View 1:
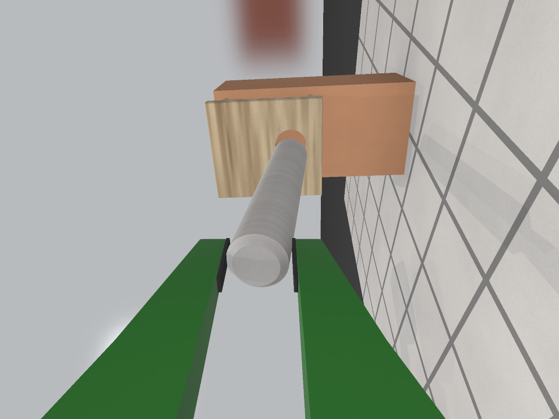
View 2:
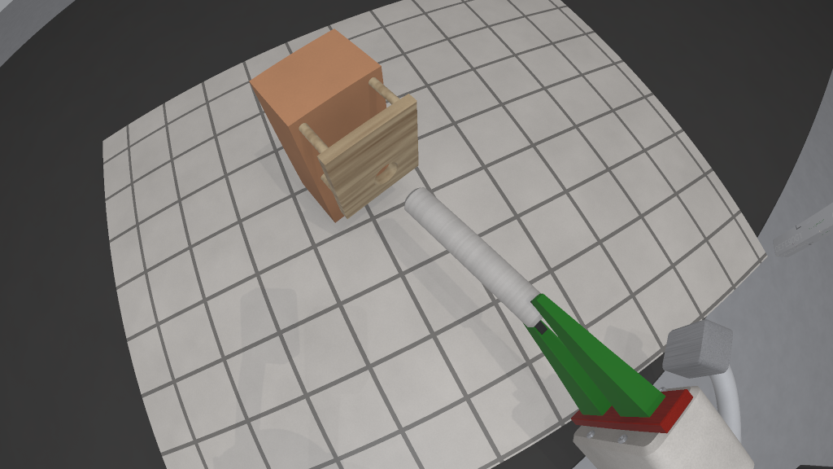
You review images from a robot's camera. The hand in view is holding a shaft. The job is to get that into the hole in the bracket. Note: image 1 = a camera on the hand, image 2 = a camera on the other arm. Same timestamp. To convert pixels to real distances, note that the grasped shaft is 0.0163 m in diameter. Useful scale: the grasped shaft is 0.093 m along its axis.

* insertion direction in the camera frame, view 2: [-0.65, -0.70, 0.29]
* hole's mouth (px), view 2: (386,173)
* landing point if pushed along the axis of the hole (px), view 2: (388,172)
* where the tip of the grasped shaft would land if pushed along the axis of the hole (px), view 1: (290,141)
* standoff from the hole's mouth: 21 mm
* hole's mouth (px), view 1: (290,144)
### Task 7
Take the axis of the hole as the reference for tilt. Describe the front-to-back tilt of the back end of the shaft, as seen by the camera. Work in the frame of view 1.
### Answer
Leaning toward the camera
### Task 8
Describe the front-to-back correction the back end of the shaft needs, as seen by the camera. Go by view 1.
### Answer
Leaning away from the camera
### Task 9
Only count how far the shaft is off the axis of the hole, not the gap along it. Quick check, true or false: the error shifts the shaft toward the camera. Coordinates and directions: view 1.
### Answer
True
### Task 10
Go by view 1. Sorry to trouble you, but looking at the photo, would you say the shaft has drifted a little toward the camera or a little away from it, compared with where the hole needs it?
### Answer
toward
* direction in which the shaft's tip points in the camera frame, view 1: [0.12, -0.44, 0.89]
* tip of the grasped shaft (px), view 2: (413,197)
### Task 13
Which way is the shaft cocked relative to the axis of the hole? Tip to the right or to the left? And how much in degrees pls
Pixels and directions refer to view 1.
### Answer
5 deg right
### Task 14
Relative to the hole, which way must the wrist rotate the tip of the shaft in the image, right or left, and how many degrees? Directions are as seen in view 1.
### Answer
Left, 5 degrees
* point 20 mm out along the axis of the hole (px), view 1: (290,157)
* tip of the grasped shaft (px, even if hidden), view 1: (290,154)
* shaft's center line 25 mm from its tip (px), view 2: (445,226)
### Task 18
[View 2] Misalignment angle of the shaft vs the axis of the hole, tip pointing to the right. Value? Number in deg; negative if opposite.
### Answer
-3
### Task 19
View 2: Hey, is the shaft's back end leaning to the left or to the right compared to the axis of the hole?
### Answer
right
